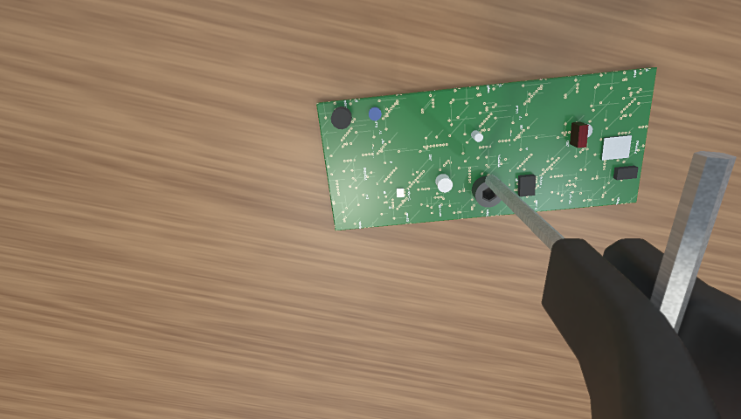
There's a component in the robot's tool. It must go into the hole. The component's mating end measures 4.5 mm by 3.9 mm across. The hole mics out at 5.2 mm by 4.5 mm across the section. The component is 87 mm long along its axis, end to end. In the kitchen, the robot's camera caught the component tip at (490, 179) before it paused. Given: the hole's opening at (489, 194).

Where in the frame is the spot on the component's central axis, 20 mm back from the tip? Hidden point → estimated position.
(510, 199)

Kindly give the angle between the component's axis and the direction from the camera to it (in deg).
25

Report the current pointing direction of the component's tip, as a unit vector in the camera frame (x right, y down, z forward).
[-0.03, -0.36, 0.93]

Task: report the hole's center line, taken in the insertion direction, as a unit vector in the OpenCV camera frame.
[0.00, -0.38, 0.93]

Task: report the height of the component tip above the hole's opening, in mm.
9.5

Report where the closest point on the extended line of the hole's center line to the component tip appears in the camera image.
(496, 203)

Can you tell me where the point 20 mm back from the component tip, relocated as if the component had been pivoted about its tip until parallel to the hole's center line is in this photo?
(508, 199)

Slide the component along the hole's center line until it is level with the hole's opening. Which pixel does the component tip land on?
(483, 172)

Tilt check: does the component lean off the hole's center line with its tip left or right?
Left

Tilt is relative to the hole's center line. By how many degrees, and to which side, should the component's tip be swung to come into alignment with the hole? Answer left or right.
2 degrees, right

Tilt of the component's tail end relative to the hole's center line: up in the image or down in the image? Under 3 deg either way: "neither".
neither

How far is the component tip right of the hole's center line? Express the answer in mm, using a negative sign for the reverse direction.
-3.1

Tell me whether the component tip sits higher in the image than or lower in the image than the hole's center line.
Higher

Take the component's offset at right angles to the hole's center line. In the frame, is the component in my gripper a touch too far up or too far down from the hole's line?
up
